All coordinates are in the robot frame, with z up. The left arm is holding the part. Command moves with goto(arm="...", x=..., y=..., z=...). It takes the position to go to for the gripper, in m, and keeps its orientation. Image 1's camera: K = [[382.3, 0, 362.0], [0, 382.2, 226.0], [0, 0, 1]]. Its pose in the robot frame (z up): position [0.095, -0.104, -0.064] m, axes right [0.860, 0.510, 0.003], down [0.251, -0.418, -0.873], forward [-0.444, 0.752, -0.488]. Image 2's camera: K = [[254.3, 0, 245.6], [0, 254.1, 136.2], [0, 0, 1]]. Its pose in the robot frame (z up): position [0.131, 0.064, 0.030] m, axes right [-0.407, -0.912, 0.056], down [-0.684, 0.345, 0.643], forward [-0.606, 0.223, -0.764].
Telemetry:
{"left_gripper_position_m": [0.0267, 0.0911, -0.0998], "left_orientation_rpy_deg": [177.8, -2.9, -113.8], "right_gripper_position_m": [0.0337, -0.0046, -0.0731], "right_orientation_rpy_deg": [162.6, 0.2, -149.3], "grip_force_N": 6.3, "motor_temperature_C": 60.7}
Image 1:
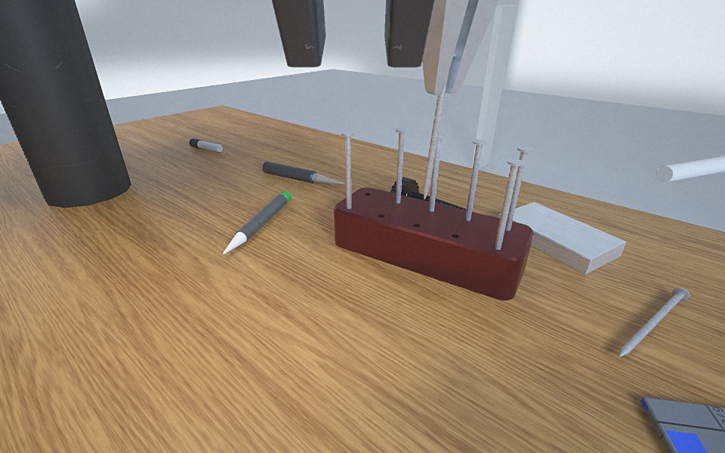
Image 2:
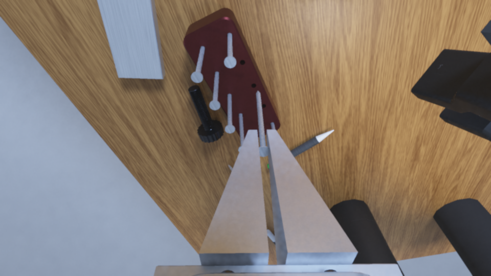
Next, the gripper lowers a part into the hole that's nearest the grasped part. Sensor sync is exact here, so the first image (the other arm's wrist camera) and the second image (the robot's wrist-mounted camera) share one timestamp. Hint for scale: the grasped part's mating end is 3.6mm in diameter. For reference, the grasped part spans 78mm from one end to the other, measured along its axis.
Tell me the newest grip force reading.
6.3 N
